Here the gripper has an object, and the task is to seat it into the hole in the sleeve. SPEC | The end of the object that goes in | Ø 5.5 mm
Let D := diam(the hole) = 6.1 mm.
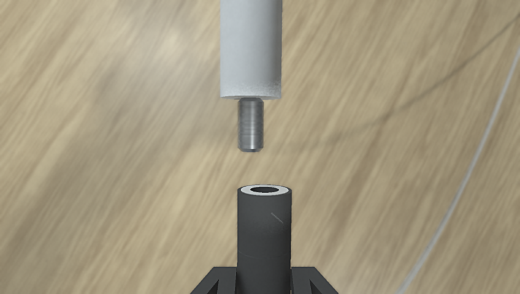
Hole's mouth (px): [264, 189]
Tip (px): [250, 151]
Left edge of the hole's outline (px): [250, 189]
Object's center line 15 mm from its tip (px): [250, 78]
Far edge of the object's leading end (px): [250, 150]
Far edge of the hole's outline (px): [264, 186]
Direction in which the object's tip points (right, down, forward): [-0.01, 1.00, 0.08]
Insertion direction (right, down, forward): [-0.01, 1.00, 0.08]
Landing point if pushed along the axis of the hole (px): [250, 189]
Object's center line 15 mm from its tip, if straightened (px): [250, 78]
